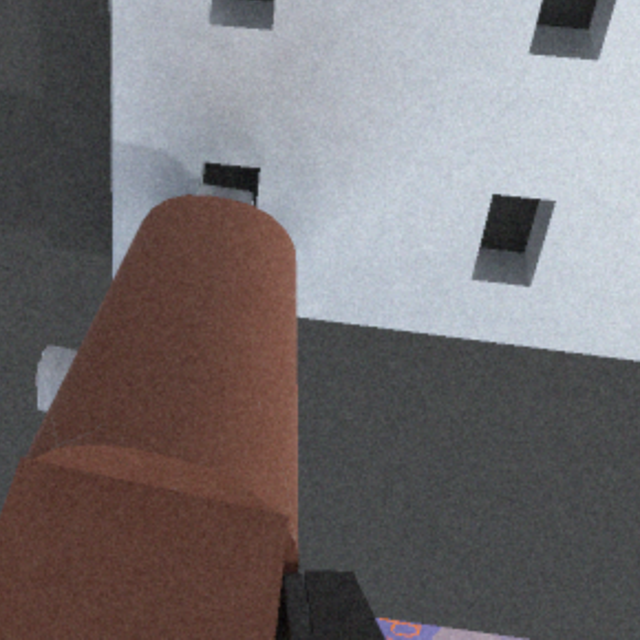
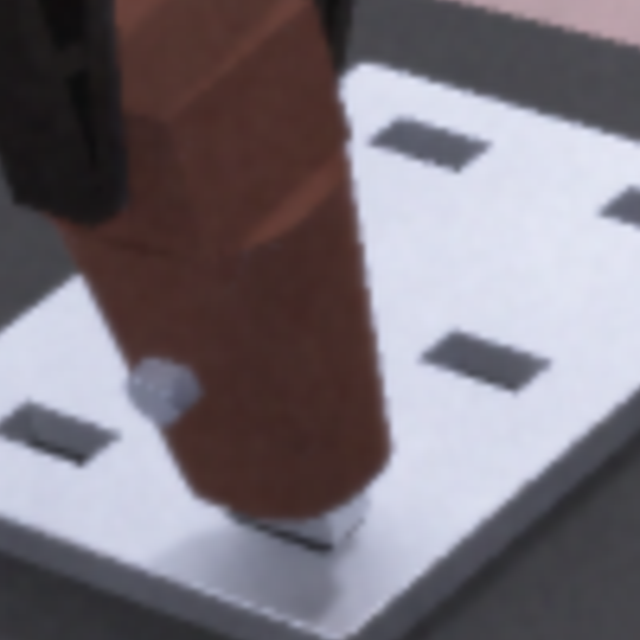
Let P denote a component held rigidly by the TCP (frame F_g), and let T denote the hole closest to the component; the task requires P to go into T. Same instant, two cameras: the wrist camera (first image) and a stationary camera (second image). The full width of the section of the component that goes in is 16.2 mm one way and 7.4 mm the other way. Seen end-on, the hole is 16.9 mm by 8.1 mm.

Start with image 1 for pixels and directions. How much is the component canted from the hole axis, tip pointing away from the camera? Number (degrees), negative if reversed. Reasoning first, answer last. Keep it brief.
Tip at (224, 227)
50 mm back along its center line: (152, 554)
If it were straight, that would be at (184, 576)
The difference has a component of 13.9 px toward the camera
At about 5.05 px/mm, that's 13.9 / 5.05 = 2.8 mm
Its tail end leans asin(2.8 / 50) = 3° that way, so its tip points away from the camera
So: 3
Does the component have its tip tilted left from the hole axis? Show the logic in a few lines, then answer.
Tip at (224, 227)
50 mm back along its center line: (152, 554)
If it were straight, that would be at (184, 576)
The difference has a component of 34.9 px left
At about 9.61 px/mm, that's 34.9 / 9.61 = 3.6 mm
Its tail end leans asin(3.6 / 50) = 4° that way, so its tip points right
So: no
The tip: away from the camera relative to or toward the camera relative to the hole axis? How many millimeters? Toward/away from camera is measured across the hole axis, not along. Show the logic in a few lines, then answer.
Image 1: tip at (224, 227), hole at (227, 208)
Image 2: tip at (306, 517), hole at (293, 518)
Let g be the gap along the axis, d the offset away from image 1's camera, and s the offset to the right in image 1
s ≈ -0.1 mm
In image 1 it looks 2.6 mm out along the axis: 0.71 g + 0.7 d = 2.6
In image 2 it looks -0.1 mm out along the axis: 0.82 g - 0.43 d + 0.38 s = -0.1
Solving: g = 1.2 mm, d = 2.5 mm
So: 2.5 mm away
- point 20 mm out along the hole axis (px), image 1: (214, 322)
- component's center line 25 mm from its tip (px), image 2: (255, 356)
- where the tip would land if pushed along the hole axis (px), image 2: (308, 524)
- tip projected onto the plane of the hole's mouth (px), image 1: (225, 220)
